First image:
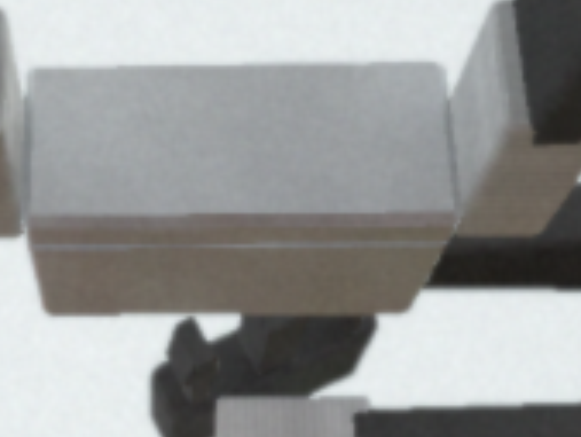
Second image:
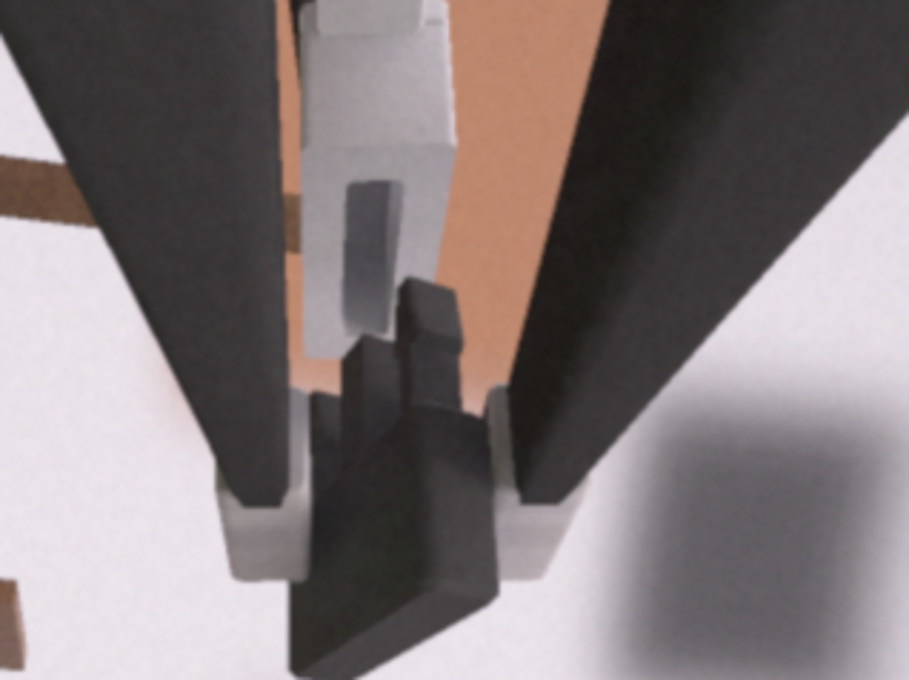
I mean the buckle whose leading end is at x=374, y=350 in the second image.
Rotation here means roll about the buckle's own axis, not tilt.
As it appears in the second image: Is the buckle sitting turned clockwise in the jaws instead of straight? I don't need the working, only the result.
yes
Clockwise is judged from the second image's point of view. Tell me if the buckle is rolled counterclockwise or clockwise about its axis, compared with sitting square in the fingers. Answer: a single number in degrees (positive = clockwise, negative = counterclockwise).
+25
